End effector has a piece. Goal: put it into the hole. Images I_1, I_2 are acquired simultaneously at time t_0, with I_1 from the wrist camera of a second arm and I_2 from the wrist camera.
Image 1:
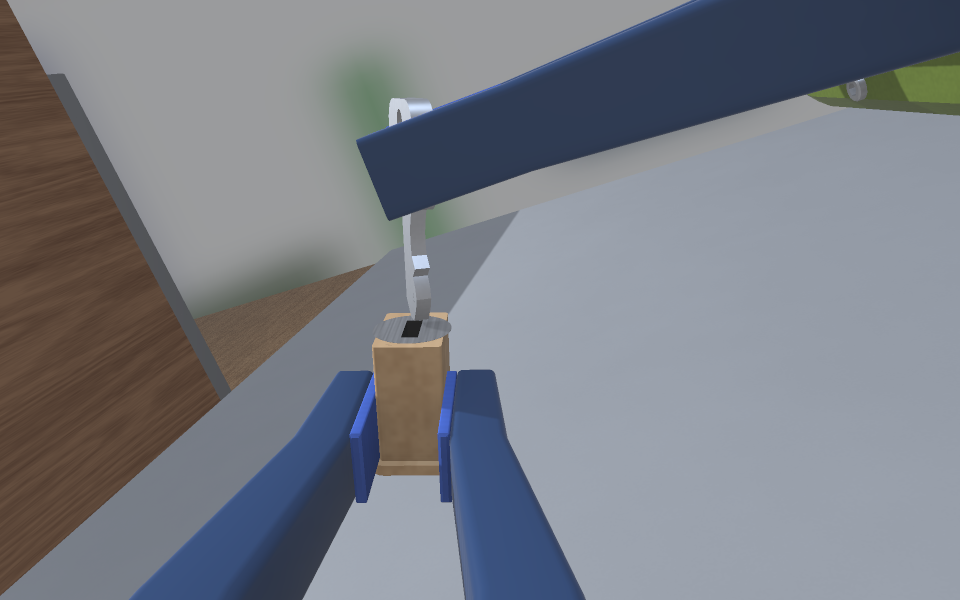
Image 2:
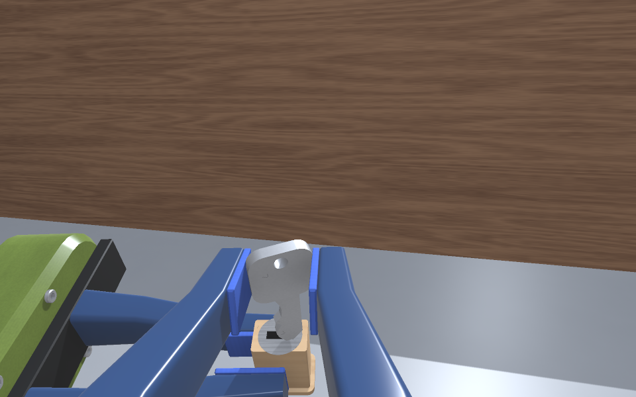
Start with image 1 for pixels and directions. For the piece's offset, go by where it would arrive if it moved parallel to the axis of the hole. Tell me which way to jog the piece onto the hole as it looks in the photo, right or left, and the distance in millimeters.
Left, 2 millimeters
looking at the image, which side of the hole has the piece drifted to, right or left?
right
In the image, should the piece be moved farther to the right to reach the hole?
No
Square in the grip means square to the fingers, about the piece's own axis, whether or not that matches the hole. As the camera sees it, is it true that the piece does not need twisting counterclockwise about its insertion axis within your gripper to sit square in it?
Yes
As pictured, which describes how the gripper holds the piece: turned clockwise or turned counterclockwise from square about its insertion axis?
It's held turned counterclockwise from square.
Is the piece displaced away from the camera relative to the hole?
Yes
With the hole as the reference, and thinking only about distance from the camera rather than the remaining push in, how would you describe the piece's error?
Further from the camera than the target
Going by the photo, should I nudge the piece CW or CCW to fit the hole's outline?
Nudge it 20° CW.
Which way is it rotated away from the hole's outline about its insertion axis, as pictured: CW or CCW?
CCW
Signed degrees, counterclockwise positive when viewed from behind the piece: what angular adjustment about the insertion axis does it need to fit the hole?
-20
